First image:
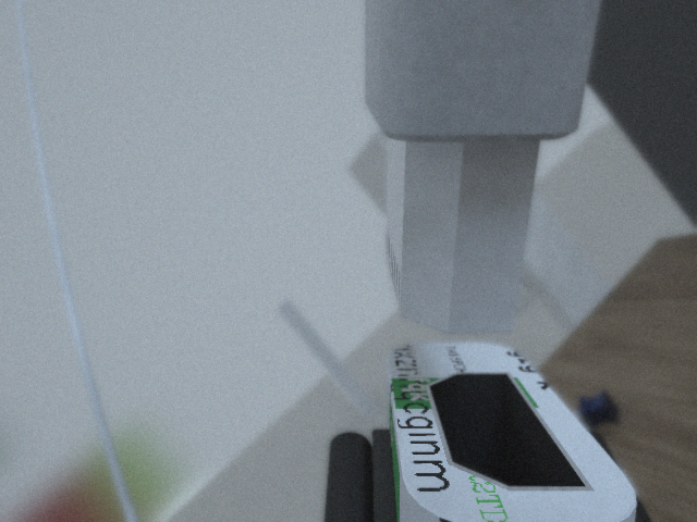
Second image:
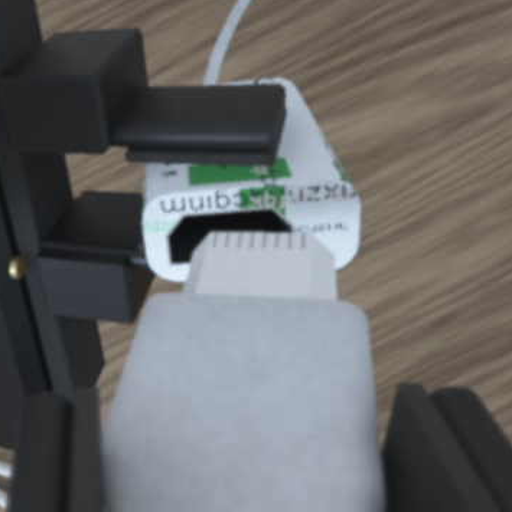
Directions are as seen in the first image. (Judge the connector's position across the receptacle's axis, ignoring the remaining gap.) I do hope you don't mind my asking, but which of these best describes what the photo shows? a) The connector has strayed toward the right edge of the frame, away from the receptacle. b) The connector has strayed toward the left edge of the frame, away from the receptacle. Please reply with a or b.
b
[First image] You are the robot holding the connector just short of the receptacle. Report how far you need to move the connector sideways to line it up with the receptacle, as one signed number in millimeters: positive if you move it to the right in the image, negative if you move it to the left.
+5.5 mm
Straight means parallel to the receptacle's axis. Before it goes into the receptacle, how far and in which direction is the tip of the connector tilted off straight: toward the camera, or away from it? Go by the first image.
12° away from the camera
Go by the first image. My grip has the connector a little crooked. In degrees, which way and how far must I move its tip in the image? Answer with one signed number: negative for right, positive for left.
-3°
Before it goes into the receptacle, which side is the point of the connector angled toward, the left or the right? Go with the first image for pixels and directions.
It's angled toward the left.
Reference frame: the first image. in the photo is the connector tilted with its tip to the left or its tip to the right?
left
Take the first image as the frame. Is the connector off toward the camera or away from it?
away
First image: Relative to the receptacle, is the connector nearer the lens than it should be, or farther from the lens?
Farther
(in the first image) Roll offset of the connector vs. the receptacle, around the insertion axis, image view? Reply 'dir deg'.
ccw 3
